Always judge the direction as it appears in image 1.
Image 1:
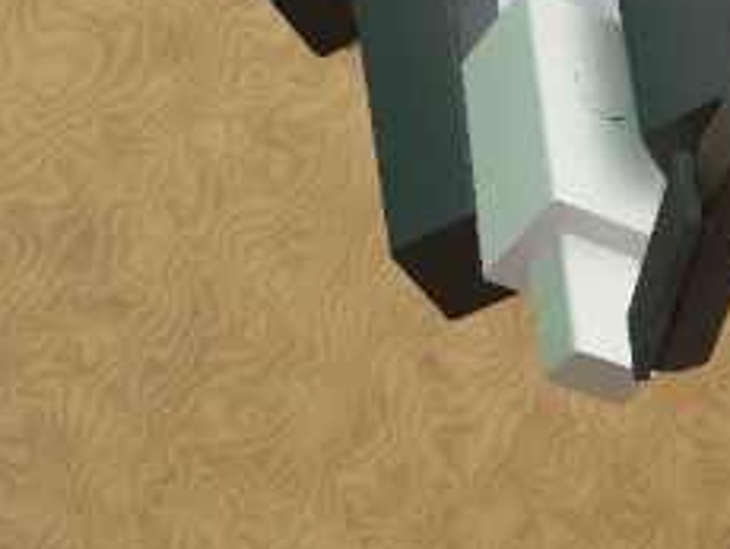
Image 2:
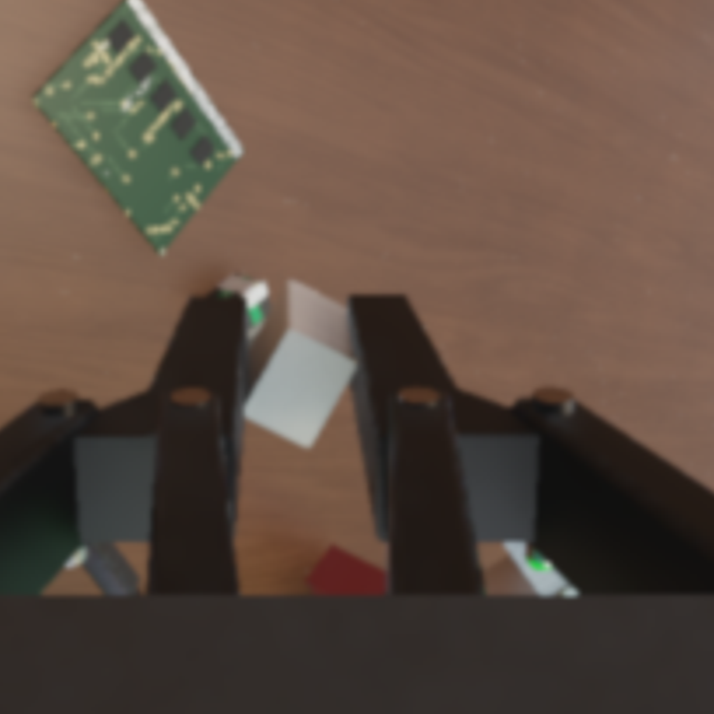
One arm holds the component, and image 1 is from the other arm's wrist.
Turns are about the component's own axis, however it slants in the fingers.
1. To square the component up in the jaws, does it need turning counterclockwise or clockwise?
Clockwise
